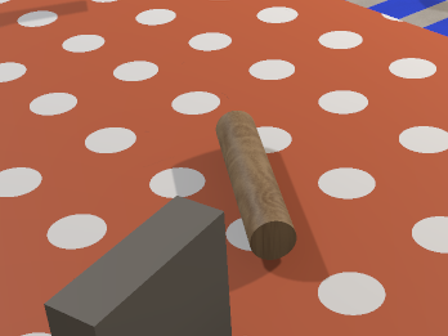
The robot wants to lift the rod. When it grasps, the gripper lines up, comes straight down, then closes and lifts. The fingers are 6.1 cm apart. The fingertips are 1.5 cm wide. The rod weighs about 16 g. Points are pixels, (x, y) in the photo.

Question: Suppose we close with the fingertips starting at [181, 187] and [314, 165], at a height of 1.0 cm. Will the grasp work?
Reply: Yes.
